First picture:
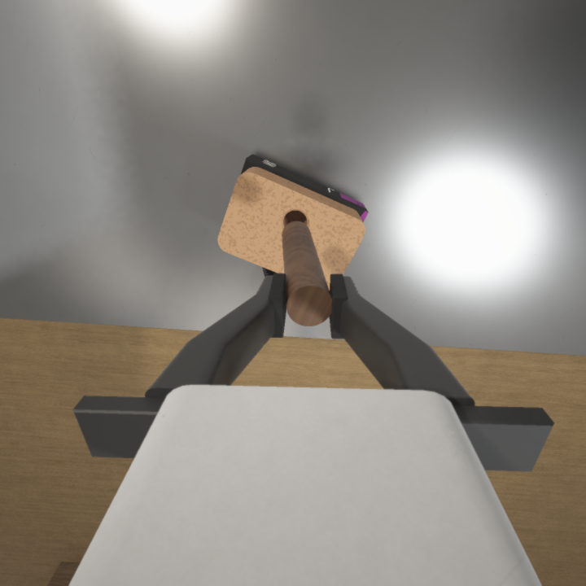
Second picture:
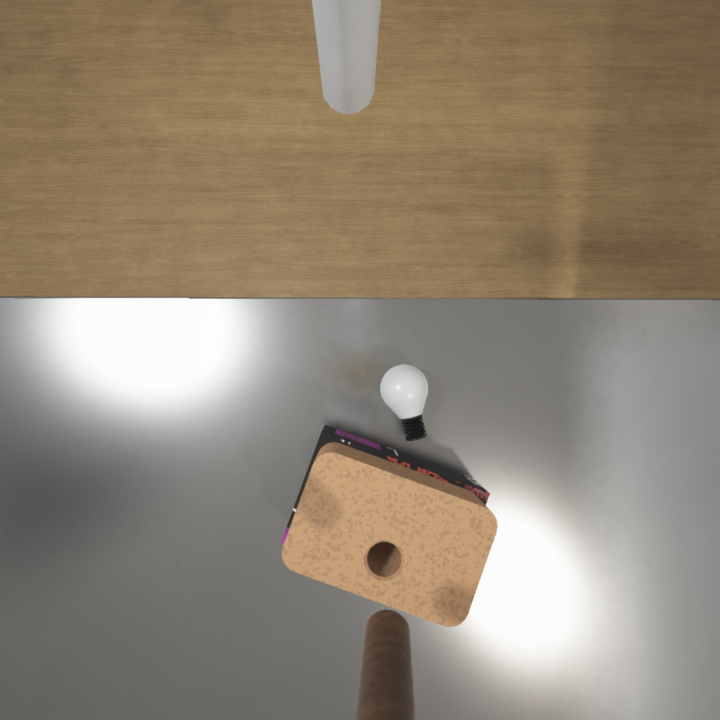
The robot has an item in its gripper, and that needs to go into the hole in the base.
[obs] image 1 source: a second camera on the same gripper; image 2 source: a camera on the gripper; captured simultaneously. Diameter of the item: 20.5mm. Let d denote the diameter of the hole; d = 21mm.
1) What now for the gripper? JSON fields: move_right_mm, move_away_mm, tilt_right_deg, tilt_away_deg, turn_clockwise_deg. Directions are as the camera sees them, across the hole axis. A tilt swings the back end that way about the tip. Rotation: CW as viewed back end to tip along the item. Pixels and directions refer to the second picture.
{"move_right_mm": 3.6, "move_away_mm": -6.5, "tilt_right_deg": 5, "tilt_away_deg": 1, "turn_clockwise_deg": 0}
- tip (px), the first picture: (296, 235)
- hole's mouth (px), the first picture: (295, 222)
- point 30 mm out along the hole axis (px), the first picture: (293, 233)
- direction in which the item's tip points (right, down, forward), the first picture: [-0.05, -0.45, 0.89]
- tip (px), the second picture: (387, 632)
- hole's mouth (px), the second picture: (384, 560)
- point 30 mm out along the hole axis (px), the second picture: (388, 586)
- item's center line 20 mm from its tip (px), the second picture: (386, 662)
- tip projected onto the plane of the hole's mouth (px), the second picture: (379, 572)
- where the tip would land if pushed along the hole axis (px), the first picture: (298, 215)

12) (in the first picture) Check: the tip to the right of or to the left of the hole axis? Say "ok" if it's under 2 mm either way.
right

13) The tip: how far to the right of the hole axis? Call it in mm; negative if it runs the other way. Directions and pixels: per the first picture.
3

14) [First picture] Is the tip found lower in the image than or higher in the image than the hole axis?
higher

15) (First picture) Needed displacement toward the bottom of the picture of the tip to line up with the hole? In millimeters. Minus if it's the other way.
7
